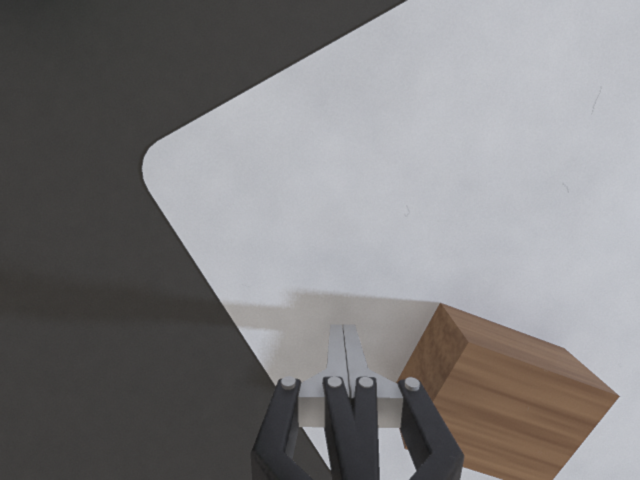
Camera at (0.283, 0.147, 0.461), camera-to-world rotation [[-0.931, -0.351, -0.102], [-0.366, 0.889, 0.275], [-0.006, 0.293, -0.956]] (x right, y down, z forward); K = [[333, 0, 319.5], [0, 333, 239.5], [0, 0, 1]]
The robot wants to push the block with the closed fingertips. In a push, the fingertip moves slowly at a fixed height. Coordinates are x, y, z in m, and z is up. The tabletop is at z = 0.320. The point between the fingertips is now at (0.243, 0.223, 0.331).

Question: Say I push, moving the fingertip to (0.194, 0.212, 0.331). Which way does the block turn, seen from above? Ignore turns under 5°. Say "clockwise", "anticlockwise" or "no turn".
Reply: clockwise

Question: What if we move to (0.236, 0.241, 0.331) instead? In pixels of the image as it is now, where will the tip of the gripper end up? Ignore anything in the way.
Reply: (341, 373)

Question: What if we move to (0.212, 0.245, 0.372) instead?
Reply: (405, 477)
